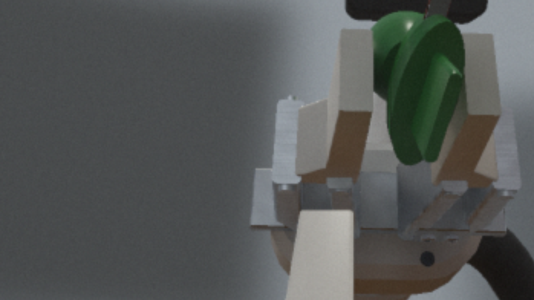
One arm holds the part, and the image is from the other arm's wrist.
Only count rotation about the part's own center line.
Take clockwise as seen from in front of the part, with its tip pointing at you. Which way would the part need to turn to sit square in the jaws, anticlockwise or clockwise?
Anticlockwise
